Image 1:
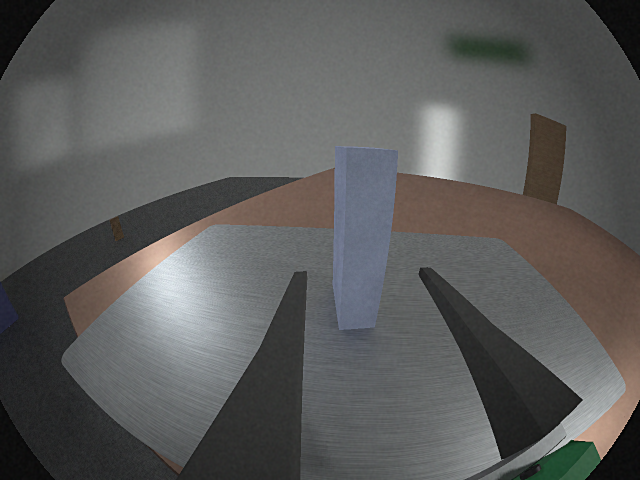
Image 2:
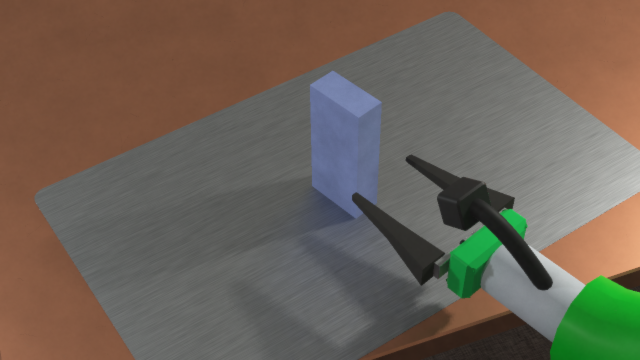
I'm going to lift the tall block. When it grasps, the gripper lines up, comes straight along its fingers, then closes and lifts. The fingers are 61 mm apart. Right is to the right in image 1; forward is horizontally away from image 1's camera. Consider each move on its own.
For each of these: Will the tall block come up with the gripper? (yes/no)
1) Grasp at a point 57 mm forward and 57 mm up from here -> yes
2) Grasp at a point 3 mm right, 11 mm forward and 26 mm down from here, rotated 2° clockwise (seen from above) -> no
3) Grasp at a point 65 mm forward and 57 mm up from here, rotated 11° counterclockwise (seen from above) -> yes
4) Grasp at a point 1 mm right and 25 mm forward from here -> yes
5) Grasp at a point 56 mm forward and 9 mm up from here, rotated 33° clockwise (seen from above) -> no
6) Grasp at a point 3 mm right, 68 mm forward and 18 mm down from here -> yes
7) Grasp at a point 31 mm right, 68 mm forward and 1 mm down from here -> no
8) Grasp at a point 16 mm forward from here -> no
